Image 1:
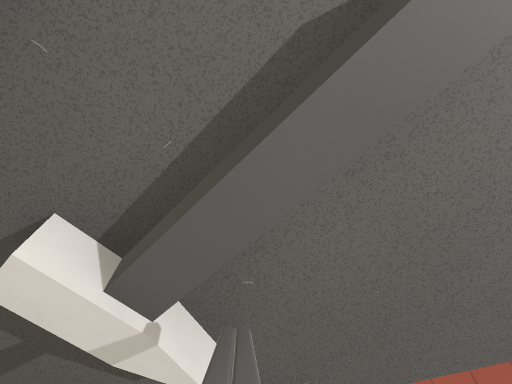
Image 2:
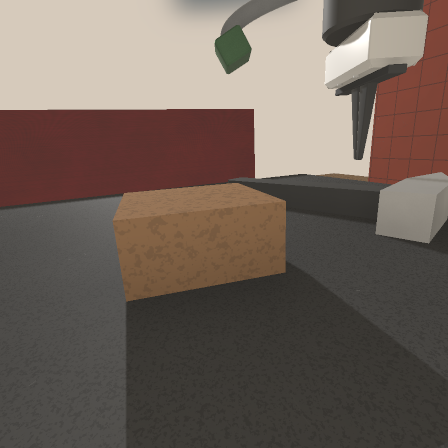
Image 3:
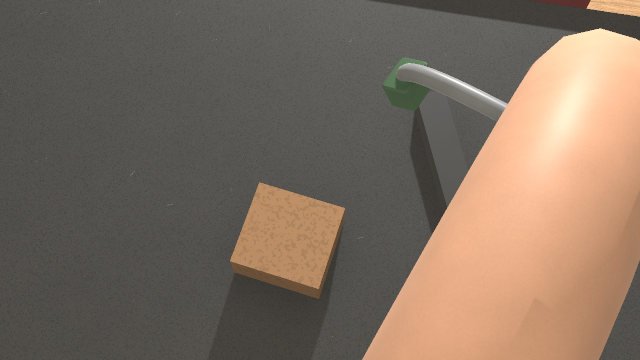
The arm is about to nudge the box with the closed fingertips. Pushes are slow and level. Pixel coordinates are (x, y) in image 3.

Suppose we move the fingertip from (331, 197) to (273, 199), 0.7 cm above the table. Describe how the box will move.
It slides, and turns counterclockwise by about 15° (seen from above).
